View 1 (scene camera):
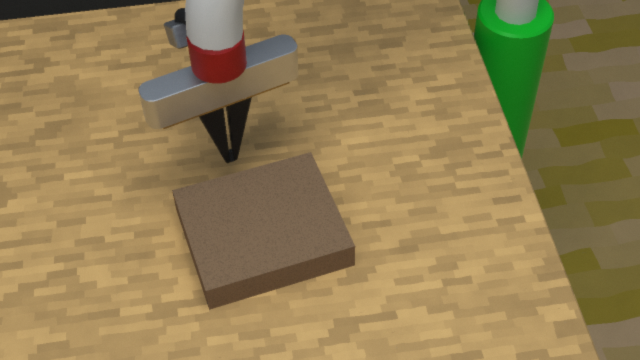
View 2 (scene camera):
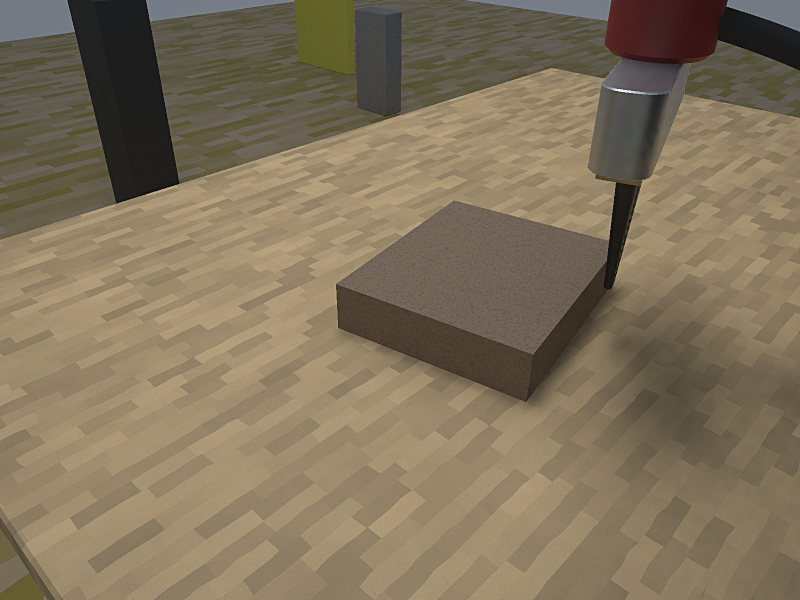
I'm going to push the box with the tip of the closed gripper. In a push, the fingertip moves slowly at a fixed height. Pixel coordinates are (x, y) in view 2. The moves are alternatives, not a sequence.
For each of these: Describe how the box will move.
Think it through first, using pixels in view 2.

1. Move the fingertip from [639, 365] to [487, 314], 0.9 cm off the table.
Center of mass: [484, 284]
Looking along the push, its line passes 2.0 cm left of the center of mass.
Pushing on the left turns it clockwise.
Answer: It slides, and turns clockwise by about 10° (seen from above).

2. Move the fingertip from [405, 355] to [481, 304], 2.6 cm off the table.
Center of mass: [484, 284]
Looking along the push, its line passes 2.3 cm right of the center of mass.
Pushing on the right turns it counterclockwise.
Answer: It slides, and turns counterclockwise by about 10° (seen from above).

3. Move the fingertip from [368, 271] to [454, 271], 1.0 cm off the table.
Center of mass: [484, 284]
Looking along the push, its line passes 2.7 cm left of the center of mass.
Pushing on the left turns it clockwise.
Answer: It slides, and turns clockwise by about 10° (seen from above).

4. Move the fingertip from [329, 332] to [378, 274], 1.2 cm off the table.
Center of mass: [484, 284]
Looking along the push, its line passes 7.0 cm left of the center of mass.
Pushing on the left turns it clockwise.
Answer: It slides, and turns clockwise by about 25° (seen from above).

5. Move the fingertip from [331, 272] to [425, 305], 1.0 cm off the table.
Center of mass: [484, 284]
Looking along the push, its line passes 3.4 cm right of the center of mass.
Pushing on the right turns it counterclockwise.
Answer: It slides, and turns counterclockwise by about 15° (seen from above).
